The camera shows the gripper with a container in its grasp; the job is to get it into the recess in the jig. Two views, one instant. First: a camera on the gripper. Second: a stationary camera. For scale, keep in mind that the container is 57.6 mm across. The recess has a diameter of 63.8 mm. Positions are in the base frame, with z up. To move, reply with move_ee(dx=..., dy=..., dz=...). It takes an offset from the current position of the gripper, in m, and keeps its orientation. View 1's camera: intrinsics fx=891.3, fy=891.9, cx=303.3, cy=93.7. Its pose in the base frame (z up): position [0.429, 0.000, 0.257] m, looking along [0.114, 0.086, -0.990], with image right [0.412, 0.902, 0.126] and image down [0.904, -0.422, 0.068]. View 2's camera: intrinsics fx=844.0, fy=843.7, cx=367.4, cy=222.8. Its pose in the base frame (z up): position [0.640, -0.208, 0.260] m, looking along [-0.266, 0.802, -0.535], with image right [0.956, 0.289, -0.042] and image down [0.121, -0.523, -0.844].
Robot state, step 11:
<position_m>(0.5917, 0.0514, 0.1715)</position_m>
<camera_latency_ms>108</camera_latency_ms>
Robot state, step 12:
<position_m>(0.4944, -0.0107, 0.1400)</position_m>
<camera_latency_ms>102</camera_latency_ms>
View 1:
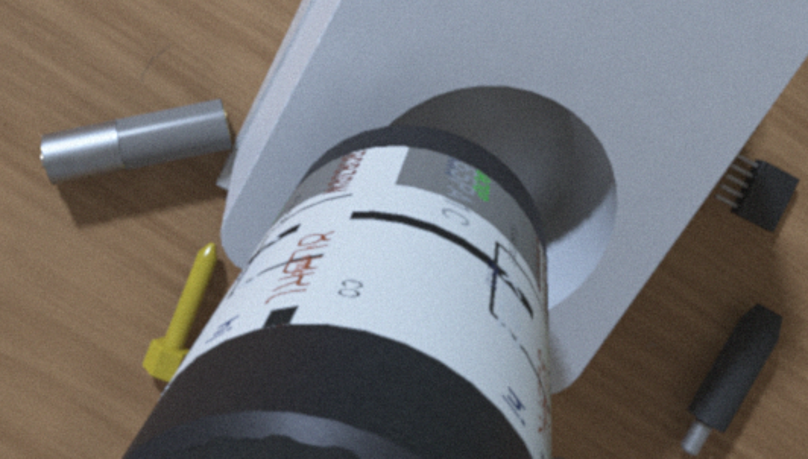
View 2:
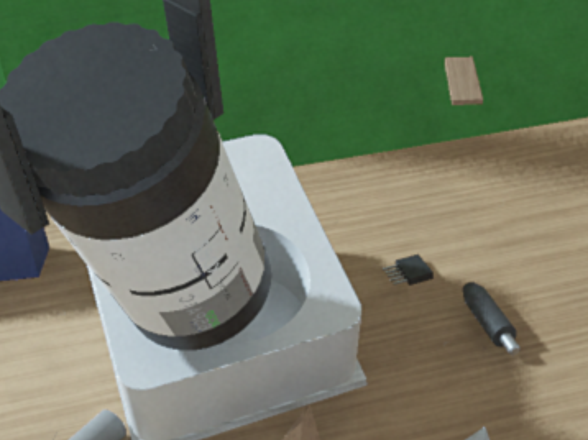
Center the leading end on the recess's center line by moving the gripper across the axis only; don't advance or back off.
move_ee(dx=0.0064, dy=0.0163, dz=0.0025)

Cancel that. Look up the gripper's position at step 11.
(0.5917, 0.0514, 0.1715)
